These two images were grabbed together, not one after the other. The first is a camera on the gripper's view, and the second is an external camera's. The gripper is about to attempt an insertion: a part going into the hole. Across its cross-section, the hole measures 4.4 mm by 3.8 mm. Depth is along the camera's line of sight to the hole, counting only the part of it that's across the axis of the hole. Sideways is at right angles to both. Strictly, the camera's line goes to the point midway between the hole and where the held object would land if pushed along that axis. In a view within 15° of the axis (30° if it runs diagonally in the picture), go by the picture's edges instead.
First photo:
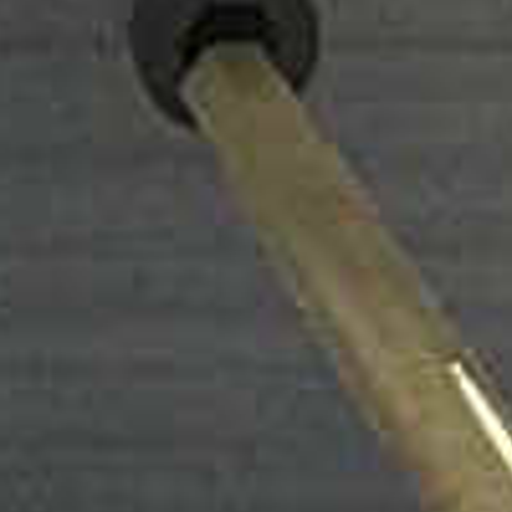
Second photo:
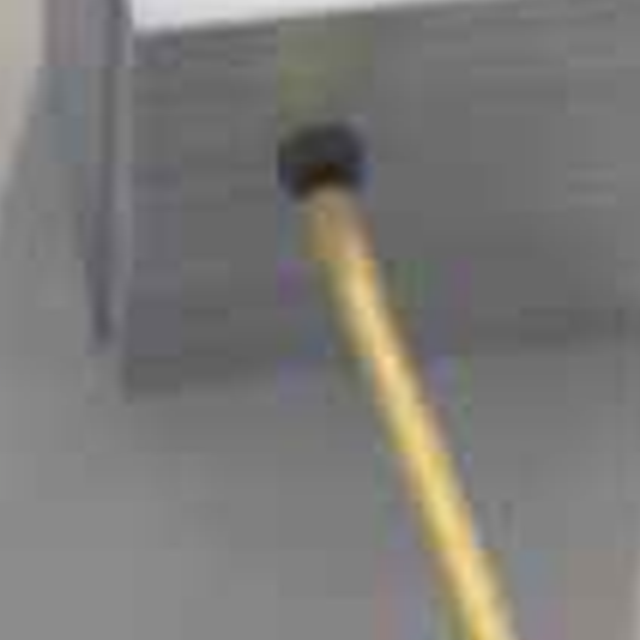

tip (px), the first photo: (227, 84)
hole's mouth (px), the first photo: (228, 47)
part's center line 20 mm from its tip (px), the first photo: (360, 293)
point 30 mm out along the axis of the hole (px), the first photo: (340, 357)
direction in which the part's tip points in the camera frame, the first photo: [-0.12, -0.58, 0.81]
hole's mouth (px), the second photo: (324, 176)
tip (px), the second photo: (324, 199)
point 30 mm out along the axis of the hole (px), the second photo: (388, 459)
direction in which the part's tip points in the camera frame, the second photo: [-0.25, -0.84, 0.48]
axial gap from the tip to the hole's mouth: 2 mm
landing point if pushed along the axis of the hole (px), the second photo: (321, 183)
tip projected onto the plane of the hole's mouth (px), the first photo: (222, 68)
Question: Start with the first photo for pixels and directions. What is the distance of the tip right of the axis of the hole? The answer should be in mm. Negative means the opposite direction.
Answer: -1
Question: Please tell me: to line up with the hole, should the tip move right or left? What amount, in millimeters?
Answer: 1 mm right
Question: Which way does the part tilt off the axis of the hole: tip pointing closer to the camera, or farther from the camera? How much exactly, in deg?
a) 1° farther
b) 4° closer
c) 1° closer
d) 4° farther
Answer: b
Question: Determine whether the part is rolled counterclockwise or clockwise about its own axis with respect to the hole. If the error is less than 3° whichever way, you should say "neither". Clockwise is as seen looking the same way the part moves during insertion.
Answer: neither
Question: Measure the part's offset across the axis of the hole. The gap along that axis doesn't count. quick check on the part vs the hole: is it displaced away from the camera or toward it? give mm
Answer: away from the camera, 1 mm
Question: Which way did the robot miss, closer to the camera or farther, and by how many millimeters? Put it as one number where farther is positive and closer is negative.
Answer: +1 mm
